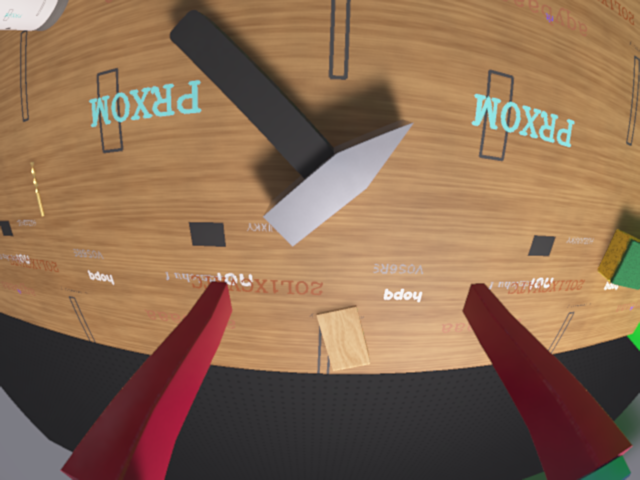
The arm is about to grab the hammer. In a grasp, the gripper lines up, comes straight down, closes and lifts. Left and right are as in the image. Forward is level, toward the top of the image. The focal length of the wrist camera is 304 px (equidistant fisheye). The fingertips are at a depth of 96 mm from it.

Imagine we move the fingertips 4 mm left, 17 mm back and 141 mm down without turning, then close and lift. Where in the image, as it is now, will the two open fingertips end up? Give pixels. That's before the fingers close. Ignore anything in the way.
(278, 202) and (382, 204)

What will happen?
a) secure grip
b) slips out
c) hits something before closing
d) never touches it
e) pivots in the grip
c
